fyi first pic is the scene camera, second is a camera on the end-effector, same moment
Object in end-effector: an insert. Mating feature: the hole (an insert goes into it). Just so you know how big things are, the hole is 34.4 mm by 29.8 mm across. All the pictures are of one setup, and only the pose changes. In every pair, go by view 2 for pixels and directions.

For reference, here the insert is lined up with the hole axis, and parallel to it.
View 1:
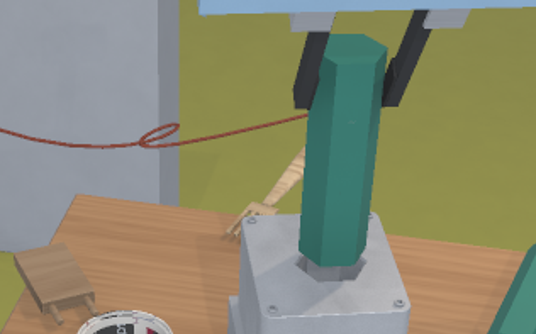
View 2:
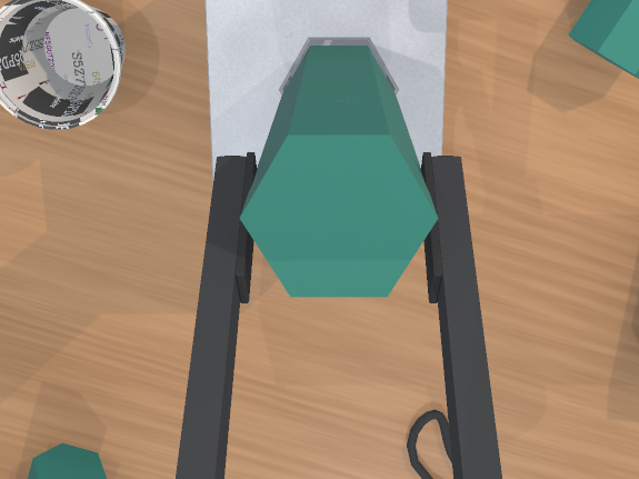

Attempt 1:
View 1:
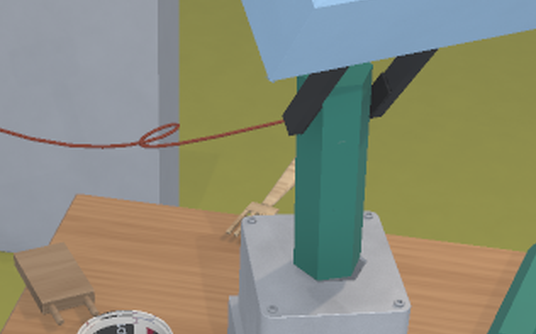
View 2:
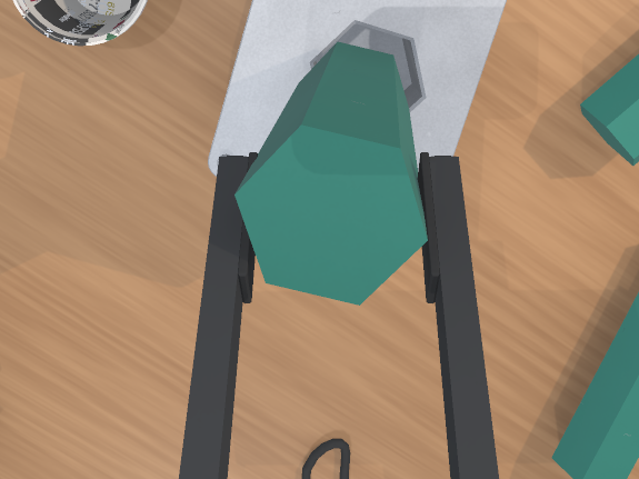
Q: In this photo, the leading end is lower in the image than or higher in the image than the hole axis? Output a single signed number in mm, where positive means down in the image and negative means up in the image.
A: 4

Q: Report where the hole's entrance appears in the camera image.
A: (368, 80)

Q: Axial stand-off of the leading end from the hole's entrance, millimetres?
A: 5 mm

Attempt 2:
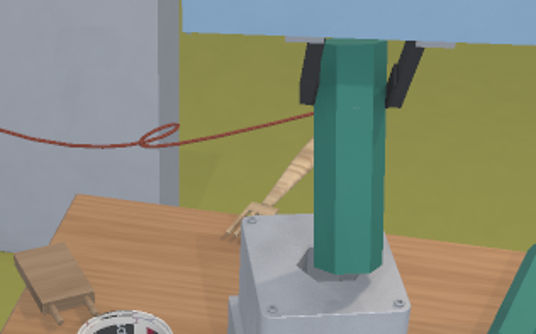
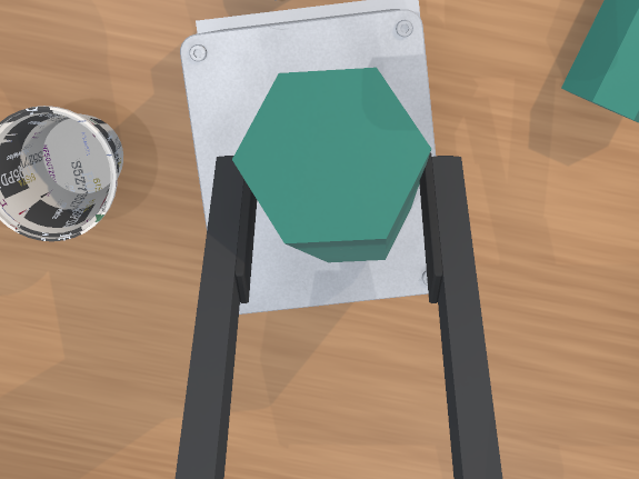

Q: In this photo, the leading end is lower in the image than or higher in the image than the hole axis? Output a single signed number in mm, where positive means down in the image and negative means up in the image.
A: 11

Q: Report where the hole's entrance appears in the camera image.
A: (329, 170)

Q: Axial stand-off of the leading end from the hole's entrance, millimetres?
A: 6 mm

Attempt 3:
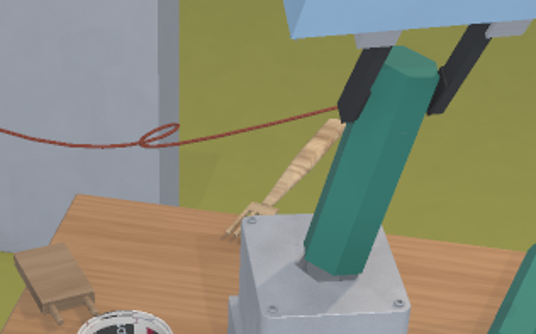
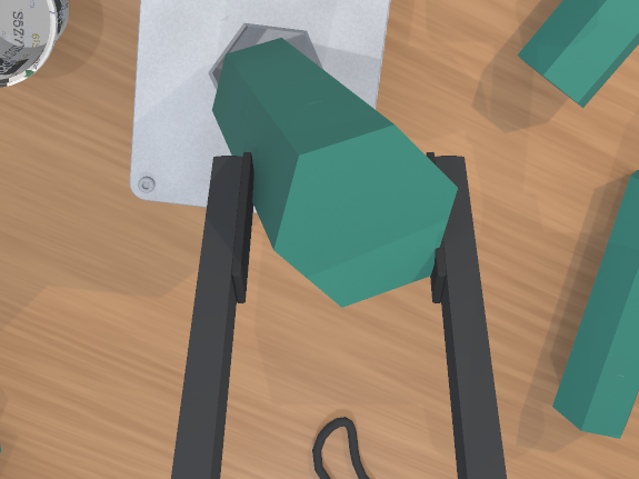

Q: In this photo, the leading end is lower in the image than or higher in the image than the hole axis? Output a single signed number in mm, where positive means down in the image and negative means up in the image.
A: 3

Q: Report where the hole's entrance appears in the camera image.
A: (269, 80)

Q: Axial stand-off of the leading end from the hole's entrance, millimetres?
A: 5 mm

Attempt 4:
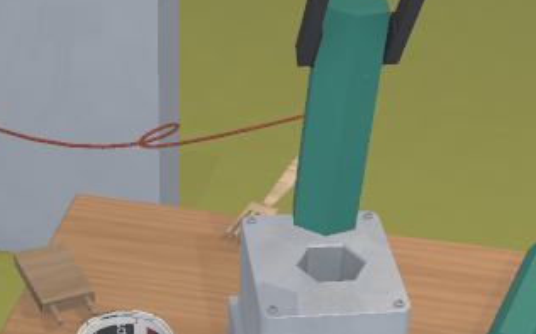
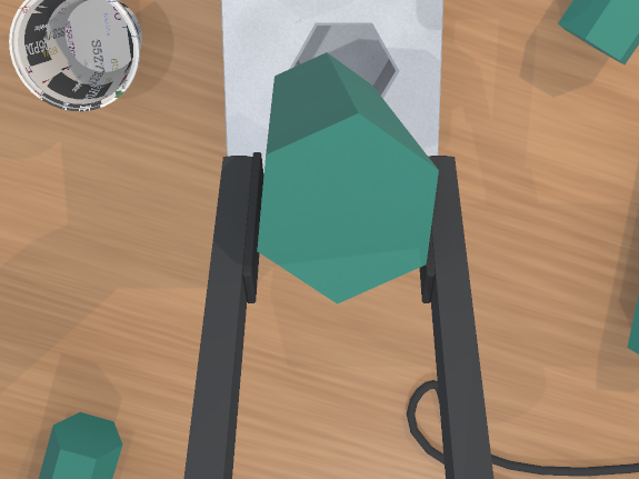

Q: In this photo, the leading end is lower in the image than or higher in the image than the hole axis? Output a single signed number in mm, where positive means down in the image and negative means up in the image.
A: 6

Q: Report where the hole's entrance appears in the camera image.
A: (343, 71)

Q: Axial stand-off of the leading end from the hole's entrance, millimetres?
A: 30 mm
